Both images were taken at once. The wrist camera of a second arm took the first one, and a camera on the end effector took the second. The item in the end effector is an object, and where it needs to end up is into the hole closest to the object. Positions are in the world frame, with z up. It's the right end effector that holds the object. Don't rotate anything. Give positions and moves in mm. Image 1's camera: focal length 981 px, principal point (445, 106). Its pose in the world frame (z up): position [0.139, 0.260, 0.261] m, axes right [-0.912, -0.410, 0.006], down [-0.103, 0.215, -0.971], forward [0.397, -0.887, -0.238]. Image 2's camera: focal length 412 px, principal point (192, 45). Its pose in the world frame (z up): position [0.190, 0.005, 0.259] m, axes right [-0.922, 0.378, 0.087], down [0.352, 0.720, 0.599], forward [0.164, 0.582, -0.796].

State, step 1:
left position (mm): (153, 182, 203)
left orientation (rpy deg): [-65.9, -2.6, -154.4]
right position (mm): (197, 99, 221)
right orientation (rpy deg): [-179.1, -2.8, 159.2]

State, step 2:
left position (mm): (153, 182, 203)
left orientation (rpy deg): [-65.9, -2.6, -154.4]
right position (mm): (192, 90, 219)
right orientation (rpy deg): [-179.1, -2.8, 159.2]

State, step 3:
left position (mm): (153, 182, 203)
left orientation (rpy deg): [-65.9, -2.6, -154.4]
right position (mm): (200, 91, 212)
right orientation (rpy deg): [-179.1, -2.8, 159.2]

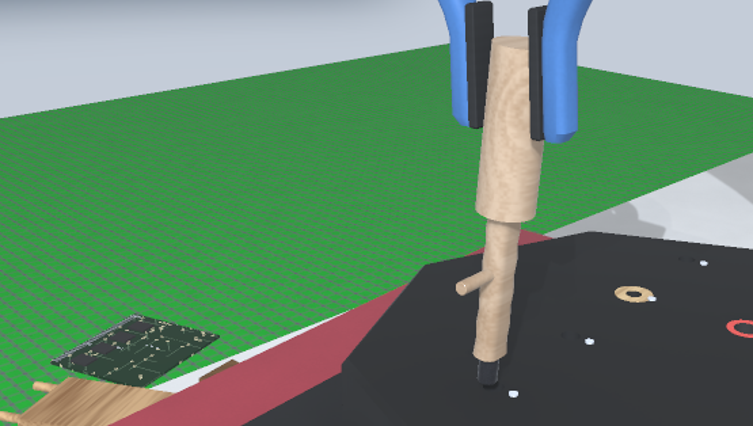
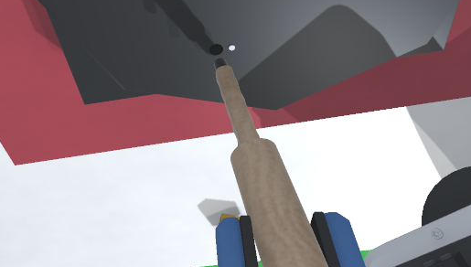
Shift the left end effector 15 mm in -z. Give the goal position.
(153, 182, 188)
